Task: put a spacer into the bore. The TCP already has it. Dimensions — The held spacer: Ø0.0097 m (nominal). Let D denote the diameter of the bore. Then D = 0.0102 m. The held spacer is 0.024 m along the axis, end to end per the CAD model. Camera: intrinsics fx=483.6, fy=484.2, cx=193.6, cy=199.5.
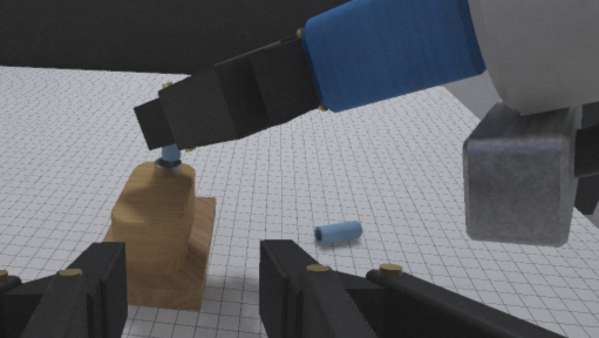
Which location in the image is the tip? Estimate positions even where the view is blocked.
(171, 157)

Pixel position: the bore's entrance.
(168, 161)

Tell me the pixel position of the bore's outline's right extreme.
(177, 161)

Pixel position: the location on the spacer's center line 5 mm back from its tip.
(171, 148)

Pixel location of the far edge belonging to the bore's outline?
(167, 157)

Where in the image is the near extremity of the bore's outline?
(168, 165)

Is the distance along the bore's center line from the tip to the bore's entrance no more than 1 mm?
no

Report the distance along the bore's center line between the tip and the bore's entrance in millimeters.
3.4 mm

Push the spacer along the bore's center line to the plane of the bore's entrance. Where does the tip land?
(171, 163)

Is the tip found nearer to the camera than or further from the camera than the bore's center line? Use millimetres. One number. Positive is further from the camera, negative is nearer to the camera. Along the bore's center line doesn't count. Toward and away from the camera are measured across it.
-2.3

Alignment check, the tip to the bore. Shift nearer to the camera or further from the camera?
further
